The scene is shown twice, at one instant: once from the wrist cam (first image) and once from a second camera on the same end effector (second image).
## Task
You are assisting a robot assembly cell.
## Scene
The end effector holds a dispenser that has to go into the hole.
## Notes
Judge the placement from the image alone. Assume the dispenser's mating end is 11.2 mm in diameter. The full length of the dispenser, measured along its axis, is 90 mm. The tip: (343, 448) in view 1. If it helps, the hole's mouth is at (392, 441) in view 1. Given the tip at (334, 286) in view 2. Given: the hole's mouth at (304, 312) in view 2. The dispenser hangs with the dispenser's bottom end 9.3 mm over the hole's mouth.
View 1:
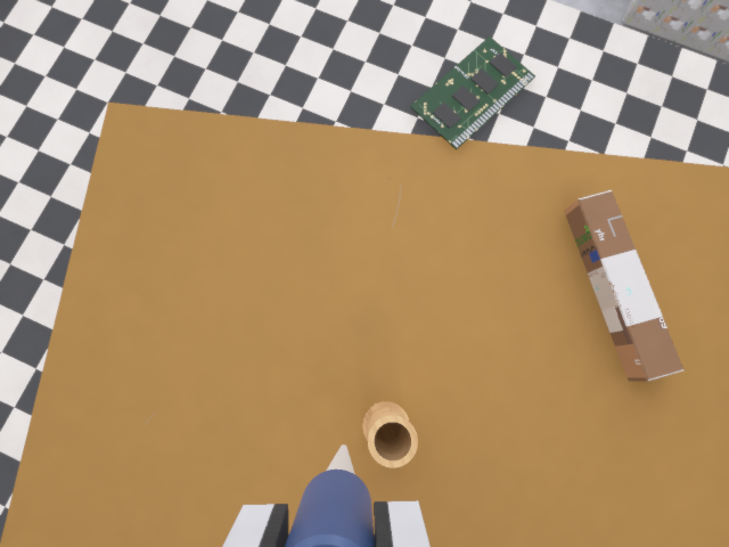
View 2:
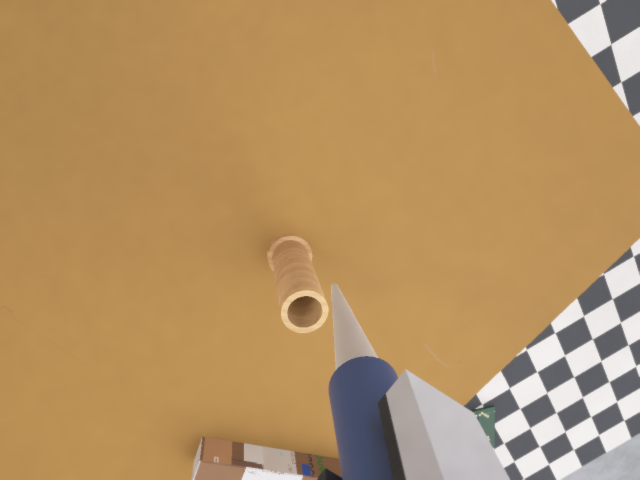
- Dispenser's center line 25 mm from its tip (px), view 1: (341, 469)
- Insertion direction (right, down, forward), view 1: [0.00, 0.21, 0.98]
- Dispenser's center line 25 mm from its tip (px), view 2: (344, 322)
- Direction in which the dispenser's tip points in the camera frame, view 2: [-0.08, -0.29, 0.95]
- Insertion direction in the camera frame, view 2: [-0.16, -0.33, 0.93]
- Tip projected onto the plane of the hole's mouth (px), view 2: (329, 274)
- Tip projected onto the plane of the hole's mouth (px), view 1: (344, 444)
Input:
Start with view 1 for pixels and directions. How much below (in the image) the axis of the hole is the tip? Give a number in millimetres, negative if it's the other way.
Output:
1.0
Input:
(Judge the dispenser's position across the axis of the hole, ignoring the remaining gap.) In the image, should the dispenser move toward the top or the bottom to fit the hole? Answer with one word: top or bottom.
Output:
top
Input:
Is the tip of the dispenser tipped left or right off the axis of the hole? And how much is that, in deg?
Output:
1° left
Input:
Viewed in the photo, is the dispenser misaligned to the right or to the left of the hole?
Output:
Left
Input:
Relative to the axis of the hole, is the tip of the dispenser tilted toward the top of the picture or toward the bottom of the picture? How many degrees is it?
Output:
5° up
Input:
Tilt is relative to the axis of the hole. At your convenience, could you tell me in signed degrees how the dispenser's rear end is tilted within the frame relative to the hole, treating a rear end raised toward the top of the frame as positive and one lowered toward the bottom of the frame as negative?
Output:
-5°
